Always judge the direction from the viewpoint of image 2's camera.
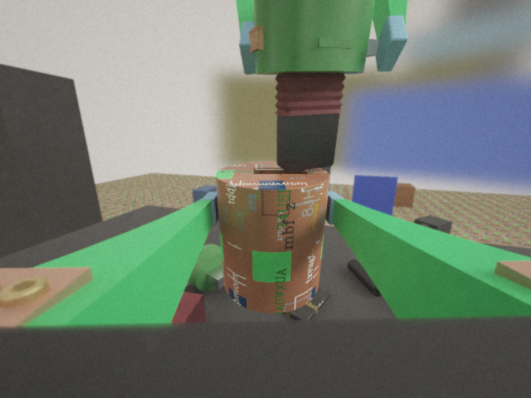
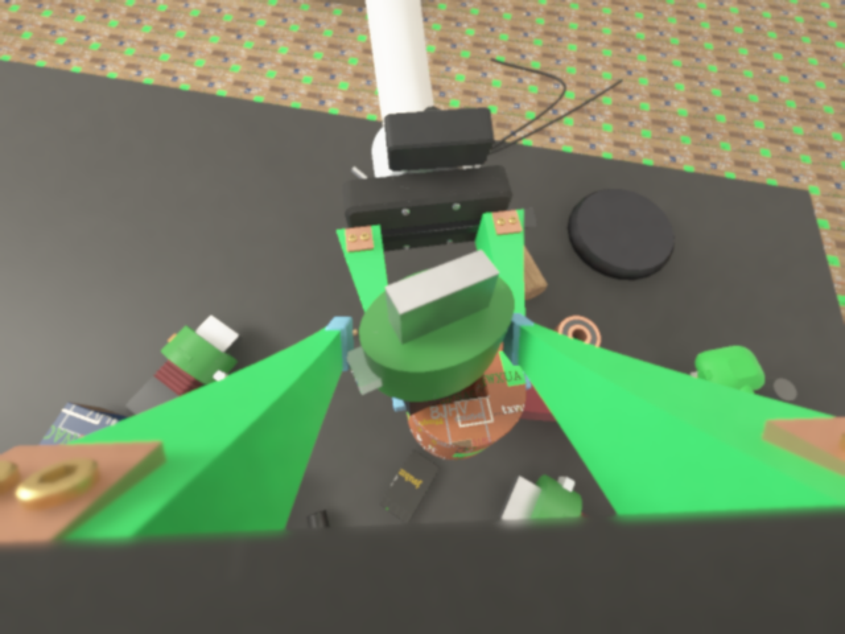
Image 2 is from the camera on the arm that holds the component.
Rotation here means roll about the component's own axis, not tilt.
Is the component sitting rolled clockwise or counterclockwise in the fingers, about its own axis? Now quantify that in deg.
counterclockwise, 25 degrees
